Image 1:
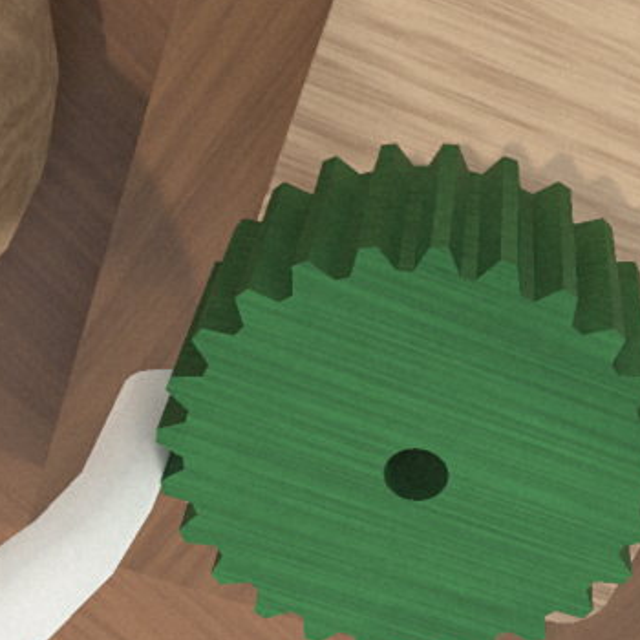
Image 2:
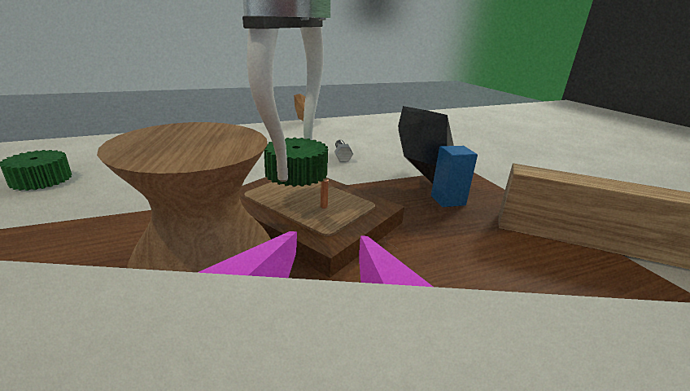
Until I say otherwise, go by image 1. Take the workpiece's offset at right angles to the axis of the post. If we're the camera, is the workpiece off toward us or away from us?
toward us
